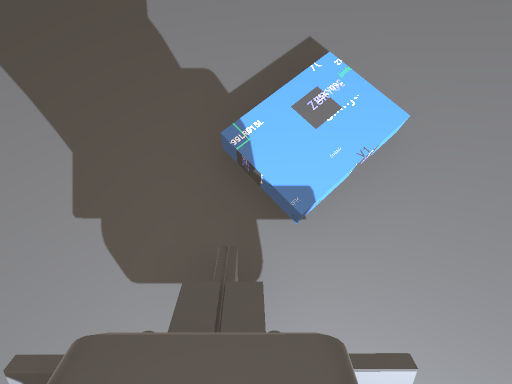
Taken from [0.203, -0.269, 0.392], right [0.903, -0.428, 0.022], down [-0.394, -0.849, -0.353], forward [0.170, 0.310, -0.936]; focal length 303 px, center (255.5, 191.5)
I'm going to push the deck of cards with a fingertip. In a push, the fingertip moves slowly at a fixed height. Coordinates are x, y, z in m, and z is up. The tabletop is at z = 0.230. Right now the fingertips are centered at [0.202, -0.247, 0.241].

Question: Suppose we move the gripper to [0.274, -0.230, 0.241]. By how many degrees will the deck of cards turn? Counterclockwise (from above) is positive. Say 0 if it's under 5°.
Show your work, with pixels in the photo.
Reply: The push goes from [228, 263] to [336, 177].
In the photo, it goes mostly right.
The center of mass is at [314, 132].
The push's line passes below the center of mass.
Pushing right, below the center of mass, turns it counterclockwise.
Answer: 25

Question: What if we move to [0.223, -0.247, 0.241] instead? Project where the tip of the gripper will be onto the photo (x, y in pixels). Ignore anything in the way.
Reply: [267, 245]
